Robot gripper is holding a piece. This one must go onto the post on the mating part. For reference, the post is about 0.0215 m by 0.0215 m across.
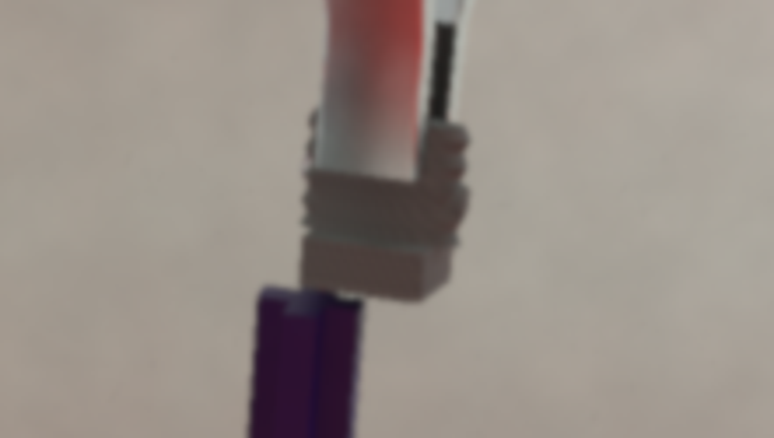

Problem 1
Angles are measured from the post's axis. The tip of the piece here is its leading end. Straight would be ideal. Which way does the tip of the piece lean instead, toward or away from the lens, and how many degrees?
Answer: Toward the lens, 7°
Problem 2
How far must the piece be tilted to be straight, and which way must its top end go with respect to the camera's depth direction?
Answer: 7 degrees, top end toward the camera
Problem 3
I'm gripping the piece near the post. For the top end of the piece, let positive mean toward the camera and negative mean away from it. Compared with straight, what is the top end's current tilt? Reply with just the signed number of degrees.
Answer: -7
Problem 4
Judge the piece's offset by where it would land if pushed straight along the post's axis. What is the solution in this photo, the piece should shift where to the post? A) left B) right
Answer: A
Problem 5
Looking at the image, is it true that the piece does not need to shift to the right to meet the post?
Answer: Yes
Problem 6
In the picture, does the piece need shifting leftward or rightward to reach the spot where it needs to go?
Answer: It needs shifting leftward.
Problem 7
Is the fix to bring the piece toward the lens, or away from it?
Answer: Toward the lens, 6.1 mm.
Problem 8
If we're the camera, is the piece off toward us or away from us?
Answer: away from us
